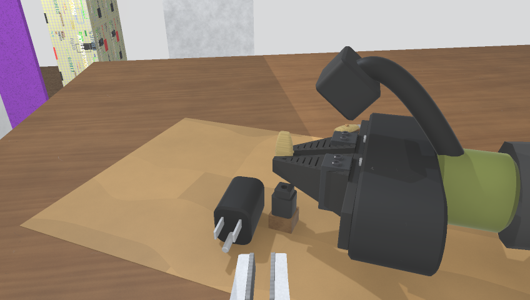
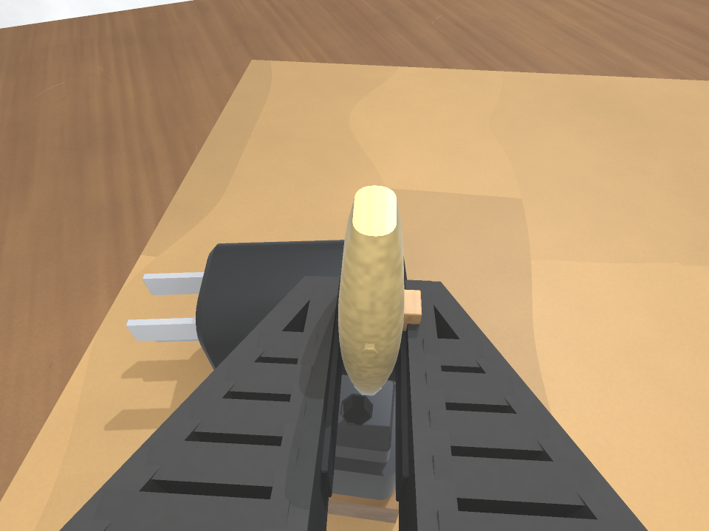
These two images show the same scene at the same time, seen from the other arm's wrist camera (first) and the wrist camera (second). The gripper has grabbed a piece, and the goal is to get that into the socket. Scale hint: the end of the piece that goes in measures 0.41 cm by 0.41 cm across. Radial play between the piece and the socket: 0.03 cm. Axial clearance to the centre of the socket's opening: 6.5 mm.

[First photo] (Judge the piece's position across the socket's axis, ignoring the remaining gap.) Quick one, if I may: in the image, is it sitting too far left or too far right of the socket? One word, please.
left

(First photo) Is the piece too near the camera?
No

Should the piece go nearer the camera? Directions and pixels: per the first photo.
Yes
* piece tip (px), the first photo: (283, 177)
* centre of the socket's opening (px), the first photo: (284, 186)
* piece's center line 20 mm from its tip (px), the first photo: (284, 153)
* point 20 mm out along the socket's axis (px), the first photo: (284, 162)
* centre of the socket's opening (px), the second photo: (356, 409)
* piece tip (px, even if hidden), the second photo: (368, 385)
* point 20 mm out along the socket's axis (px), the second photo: (356, 346)
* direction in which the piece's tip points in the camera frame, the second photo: [0.01, 0.65, 0.76]
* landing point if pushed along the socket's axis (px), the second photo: (367, 403)
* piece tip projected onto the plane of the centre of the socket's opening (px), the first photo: (283, 185)

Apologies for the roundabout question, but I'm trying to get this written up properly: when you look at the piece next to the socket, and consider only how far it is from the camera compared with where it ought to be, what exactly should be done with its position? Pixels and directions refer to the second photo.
Move it closer to the camera

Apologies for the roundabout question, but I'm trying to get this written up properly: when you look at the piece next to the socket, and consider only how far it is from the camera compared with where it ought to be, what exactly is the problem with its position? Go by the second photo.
It's too far from the camera
